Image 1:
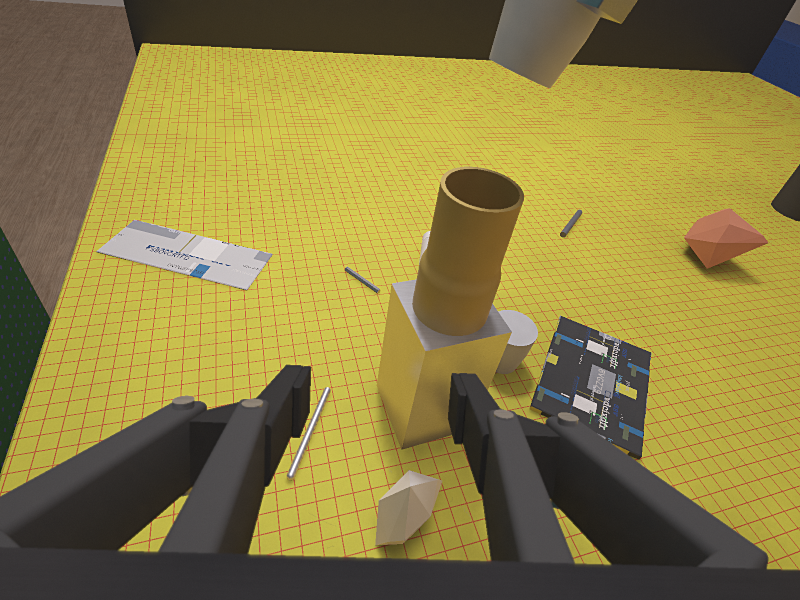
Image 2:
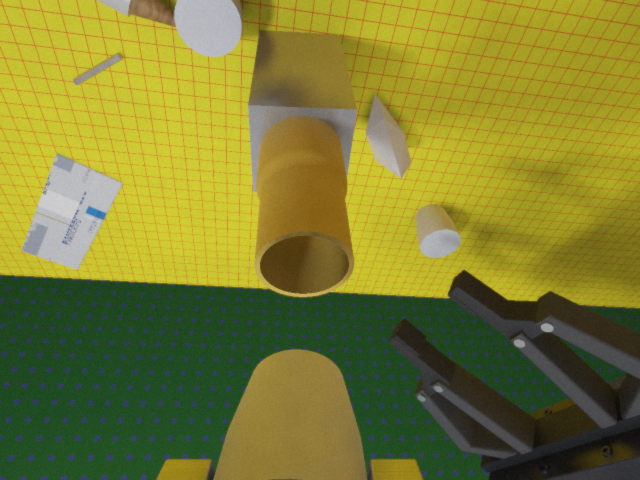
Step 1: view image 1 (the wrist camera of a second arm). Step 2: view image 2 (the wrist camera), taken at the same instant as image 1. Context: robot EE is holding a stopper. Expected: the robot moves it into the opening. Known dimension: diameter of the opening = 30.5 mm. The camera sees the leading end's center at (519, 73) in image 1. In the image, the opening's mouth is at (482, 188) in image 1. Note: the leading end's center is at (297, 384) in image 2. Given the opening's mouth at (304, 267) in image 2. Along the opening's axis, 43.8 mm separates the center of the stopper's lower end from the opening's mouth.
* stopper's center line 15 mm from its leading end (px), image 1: (541, 28)
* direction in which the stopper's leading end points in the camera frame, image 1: [-0.39, 0.79, 0.48]
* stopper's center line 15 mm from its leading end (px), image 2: (294, 436)
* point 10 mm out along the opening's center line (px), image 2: (305, 290)
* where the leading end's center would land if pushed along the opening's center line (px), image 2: (296, 257)
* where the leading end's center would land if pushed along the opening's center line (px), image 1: (488, 183)
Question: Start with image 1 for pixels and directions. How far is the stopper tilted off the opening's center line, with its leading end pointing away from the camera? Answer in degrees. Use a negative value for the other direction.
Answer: -14.0
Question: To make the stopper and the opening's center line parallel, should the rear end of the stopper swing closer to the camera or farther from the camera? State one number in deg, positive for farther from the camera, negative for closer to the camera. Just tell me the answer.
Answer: -14.0
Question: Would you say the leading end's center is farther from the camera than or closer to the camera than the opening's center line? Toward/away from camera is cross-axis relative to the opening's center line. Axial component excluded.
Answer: farther
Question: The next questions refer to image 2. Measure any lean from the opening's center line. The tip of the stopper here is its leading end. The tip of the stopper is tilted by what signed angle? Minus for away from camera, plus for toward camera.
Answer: -18.1°
